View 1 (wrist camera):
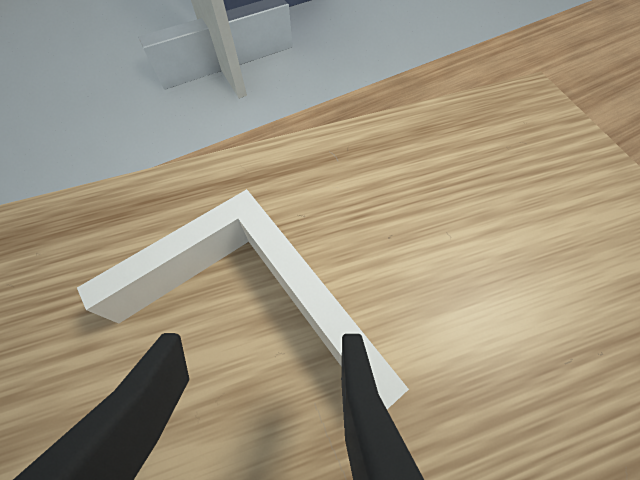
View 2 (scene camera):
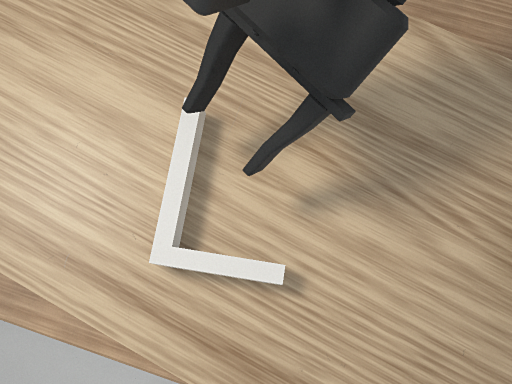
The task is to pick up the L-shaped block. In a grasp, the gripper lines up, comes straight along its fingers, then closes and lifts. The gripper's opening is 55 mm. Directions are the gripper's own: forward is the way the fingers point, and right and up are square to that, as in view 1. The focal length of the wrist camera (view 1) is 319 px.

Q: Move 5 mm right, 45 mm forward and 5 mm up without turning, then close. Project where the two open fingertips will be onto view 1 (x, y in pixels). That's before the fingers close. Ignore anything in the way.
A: (233, 282) and (348, 282)

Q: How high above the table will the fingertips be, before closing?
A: 33 mm

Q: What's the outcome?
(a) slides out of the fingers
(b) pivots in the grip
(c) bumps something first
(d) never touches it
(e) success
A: a

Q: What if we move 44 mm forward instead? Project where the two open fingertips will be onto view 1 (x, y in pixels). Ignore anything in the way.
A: (222, 292) and (337, 292)

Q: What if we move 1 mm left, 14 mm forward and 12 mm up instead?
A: (193, 306) and (338, 306)

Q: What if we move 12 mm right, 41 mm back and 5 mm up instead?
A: (162, 473) and (406, 475)
